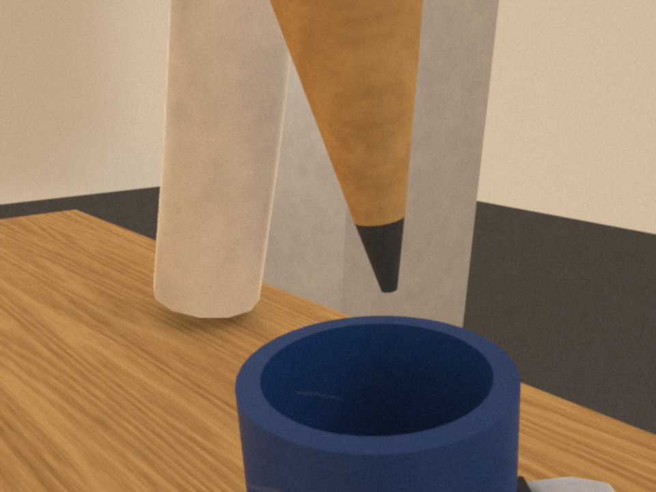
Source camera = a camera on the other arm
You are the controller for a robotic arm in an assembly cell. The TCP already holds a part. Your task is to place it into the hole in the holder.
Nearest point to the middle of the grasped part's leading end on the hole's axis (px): (373, 345)
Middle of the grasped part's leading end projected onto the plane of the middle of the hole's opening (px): (389, 310)

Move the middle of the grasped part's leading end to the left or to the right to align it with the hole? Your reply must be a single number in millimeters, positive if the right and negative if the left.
-1.7

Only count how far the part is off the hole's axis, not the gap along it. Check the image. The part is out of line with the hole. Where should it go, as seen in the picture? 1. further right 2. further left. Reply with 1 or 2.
2

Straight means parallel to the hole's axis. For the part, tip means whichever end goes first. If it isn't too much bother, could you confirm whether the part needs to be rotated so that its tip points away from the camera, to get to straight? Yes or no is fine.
No
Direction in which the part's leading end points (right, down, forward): [0.16, 0.94, 0.31]
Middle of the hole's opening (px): (374, 369)

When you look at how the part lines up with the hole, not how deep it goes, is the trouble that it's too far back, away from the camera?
Yes

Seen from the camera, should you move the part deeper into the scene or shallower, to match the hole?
Shallower
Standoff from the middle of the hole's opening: 2.4 mm
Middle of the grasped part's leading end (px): (389, 289)
